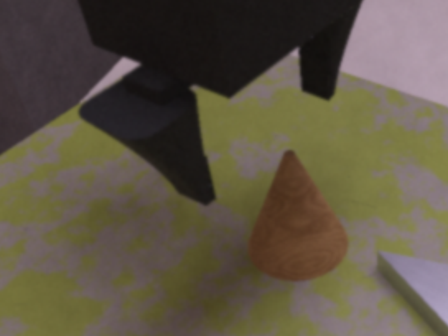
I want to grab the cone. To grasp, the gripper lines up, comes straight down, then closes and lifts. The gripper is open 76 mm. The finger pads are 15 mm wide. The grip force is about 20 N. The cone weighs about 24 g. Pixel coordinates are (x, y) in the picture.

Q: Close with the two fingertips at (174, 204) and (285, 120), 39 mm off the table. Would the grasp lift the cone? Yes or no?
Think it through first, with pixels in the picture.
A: Way in: clear.
Between the pads: nothing. They close 16 mm to the side of it.
Answer: No
